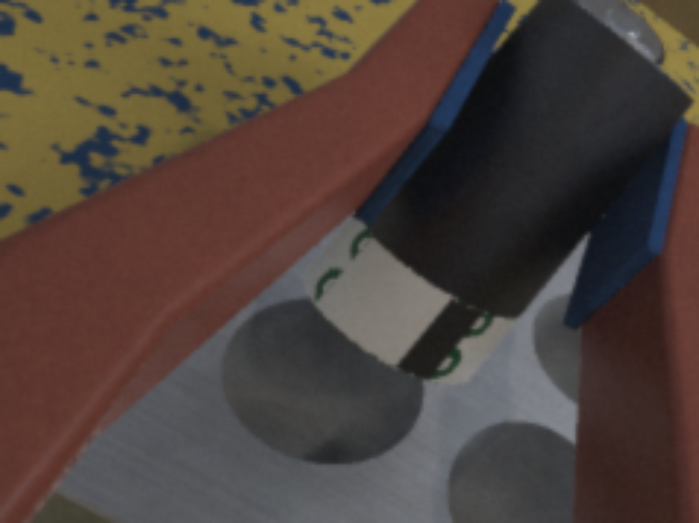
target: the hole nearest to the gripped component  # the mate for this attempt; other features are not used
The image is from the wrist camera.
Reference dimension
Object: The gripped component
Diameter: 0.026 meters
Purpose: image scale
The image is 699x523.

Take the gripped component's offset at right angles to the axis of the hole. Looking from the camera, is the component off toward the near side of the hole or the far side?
Far side

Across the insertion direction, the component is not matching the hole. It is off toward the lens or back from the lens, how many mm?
Back from the lens, 0.9 mm.

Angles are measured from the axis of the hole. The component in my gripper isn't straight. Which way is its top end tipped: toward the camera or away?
Away from the camera.
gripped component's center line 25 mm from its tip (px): (510, 181)
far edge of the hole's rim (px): (379, 318)
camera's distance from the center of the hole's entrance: 14.8 cm
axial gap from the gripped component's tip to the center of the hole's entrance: 12.5 mm
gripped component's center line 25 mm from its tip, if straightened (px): (488, 207)
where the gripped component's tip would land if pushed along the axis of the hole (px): (345, 379)
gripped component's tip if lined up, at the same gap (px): (374, 322)
